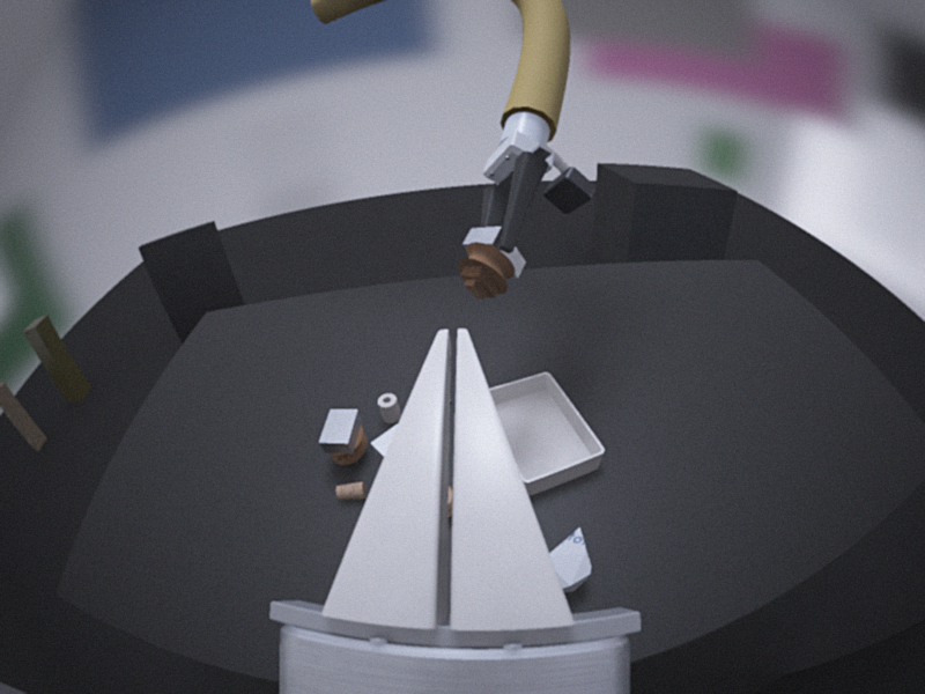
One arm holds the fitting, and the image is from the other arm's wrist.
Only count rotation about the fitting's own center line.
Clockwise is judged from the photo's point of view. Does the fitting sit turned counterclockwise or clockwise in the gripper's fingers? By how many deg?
28.3° clockwise

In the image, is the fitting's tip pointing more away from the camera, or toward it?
toward

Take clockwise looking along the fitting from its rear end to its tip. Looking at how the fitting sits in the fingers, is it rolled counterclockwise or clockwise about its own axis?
counterclockwise

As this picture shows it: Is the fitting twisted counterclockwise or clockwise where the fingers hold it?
clockwise

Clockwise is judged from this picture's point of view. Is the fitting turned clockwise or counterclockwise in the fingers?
clockwise
